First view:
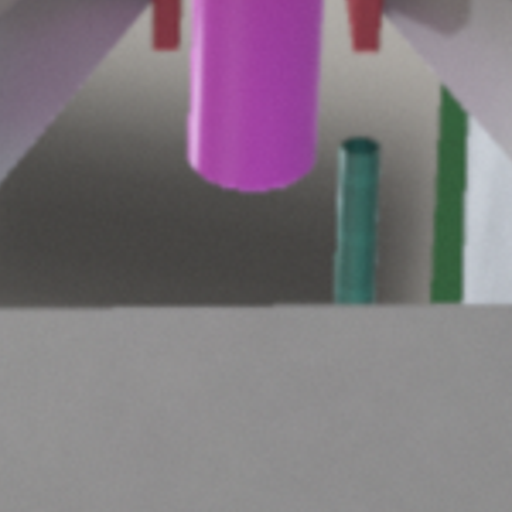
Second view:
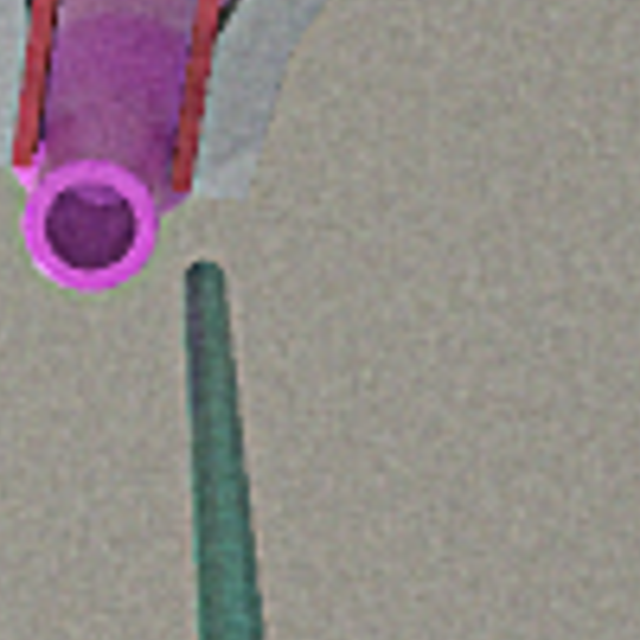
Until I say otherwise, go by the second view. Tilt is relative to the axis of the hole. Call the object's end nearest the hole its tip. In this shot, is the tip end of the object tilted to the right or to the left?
It's tilted to the left.
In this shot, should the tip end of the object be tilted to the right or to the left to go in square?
It should be tilted to the right.
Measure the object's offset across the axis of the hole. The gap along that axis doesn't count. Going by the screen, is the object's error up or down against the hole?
The error is down on the screen.
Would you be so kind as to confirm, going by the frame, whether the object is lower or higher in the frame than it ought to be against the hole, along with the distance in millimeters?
Lower, 5 mm
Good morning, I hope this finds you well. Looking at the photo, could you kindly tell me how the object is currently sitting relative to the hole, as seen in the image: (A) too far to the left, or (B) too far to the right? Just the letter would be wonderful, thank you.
B
